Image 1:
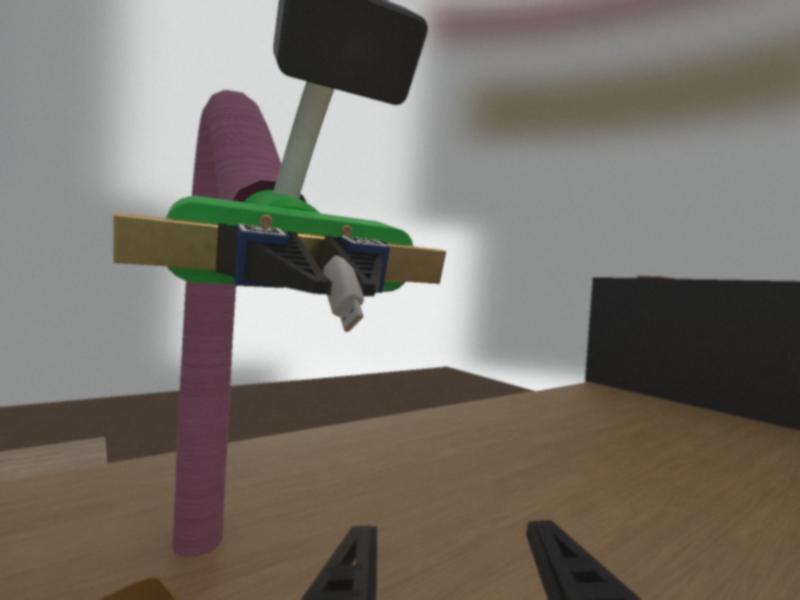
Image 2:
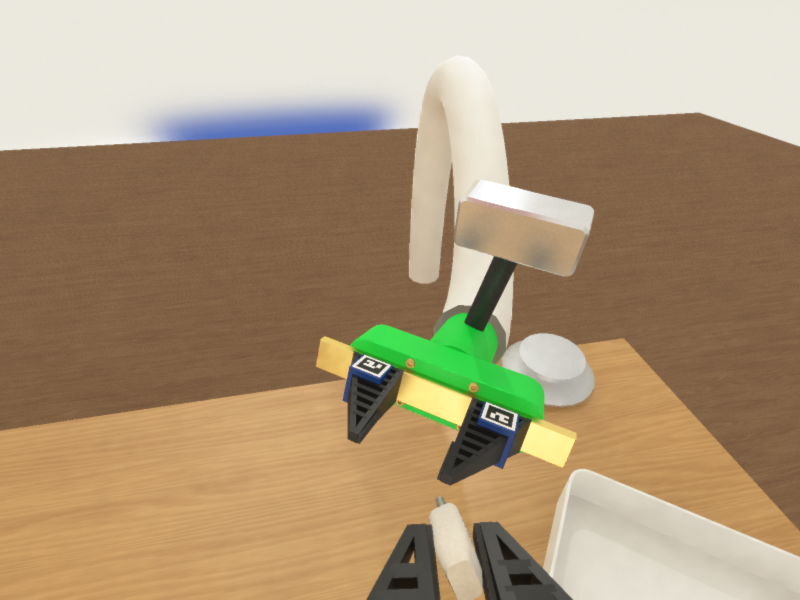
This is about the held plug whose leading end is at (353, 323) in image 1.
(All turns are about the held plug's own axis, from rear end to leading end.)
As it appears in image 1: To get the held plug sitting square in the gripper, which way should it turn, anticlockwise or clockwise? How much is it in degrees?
Anticlockwise, 24°

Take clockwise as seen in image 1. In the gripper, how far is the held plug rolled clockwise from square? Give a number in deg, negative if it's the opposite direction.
24

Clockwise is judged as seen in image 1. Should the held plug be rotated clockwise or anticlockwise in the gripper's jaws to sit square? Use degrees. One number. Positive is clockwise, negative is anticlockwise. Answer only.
-24
